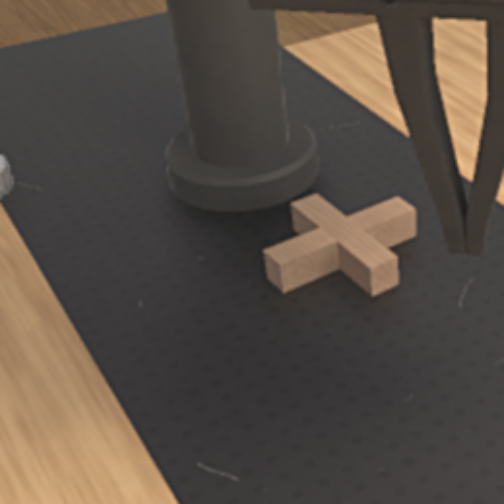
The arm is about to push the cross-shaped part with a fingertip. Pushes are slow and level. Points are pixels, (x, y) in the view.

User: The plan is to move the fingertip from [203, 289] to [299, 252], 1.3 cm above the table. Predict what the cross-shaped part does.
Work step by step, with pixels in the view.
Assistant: In the view, it goes mostly right.
The center of mass is at [343, 242]. Projected to the push's height, it's at [342, 236].
The push's line passes through the center of mass.
Pushing right, through the center of mass, slides it with almost no turn.
Answer: It slides along with almost no turn.
